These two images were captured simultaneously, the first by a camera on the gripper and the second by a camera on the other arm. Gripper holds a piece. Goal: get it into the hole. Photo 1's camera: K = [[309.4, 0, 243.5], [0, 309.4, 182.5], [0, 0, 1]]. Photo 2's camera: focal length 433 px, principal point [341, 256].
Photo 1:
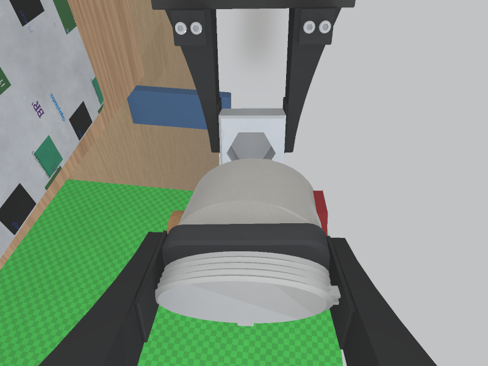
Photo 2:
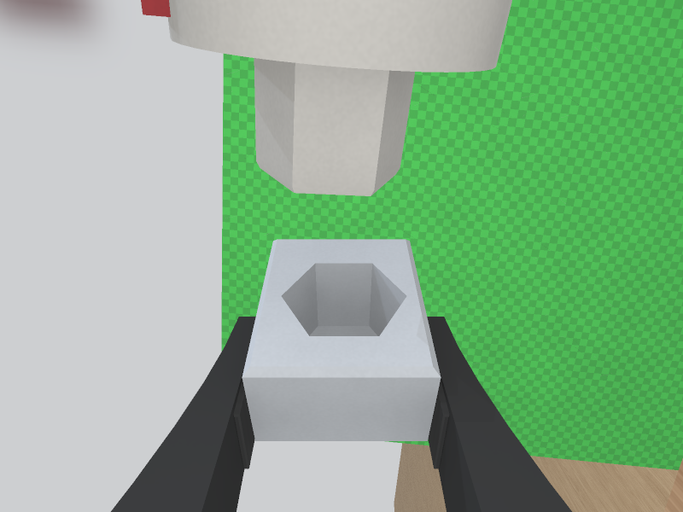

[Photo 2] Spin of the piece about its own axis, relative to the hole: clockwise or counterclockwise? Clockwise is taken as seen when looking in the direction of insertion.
Counterclockwise
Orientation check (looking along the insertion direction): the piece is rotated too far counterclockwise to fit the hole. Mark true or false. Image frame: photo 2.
True
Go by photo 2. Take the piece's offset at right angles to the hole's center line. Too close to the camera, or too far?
Too far.
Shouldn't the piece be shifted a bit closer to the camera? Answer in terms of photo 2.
Yes
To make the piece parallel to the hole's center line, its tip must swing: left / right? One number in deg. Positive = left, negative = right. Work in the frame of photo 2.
-5
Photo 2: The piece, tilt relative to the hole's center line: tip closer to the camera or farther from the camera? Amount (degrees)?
5 degrees closer
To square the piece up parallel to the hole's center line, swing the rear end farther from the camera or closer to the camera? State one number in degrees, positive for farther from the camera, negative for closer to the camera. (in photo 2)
-5
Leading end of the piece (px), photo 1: [256, 180]
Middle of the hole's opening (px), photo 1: [251, 153]
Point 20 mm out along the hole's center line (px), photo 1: [250, 164]
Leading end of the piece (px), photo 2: [328, 171]
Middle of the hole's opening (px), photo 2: [344, 296]
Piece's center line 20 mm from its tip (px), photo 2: [336, 69]
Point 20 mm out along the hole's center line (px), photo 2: [344, 225]
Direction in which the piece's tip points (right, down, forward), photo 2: [-0.08, 0.86, 0.51]
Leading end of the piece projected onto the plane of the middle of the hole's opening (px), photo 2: [331, 282]
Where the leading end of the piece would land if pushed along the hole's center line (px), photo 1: [256, 161]
